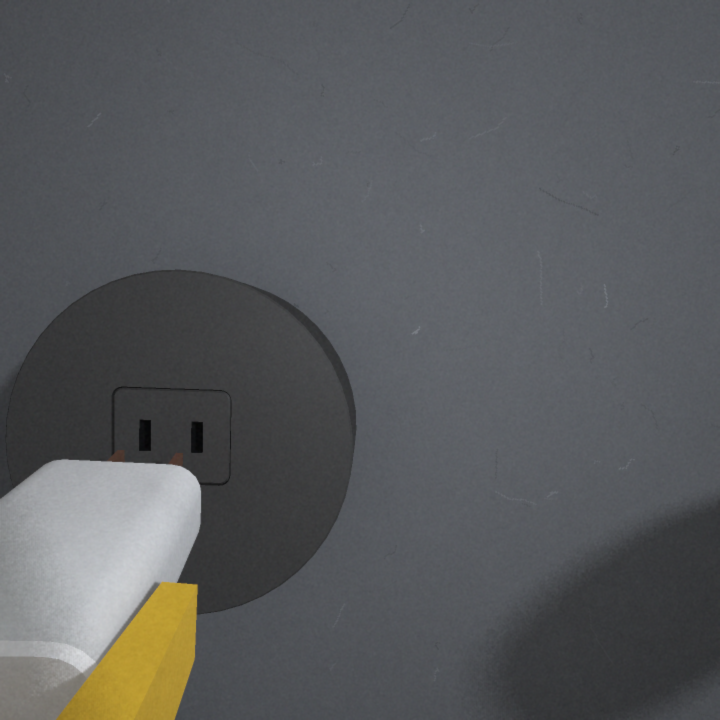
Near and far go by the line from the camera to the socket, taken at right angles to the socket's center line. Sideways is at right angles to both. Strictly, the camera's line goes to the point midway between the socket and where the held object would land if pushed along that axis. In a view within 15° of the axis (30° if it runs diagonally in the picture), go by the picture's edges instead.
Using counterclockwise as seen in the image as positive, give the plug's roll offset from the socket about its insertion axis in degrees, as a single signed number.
-3

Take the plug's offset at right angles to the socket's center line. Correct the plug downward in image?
No

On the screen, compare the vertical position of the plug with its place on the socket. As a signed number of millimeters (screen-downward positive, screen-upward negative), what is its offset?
+3 mm

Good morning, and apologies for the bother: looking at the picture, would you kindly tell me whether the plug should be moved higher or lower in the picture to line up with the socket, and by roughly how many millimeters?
Higher, by 3 mm

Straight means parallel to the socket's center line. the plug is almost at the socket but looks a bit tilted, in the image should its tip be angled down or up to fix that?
its tip should be angled down.

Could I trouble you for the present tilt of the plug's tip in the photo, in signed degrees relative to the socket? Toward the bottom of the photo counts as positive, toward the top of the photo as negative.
-10°

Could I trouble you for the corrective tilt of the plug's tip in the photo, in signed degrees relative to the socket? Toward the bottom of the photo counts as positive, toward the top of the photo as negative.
+10°

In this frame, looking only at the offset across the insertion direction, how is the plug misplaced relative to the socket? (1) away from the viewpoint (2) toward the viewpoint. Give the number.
1
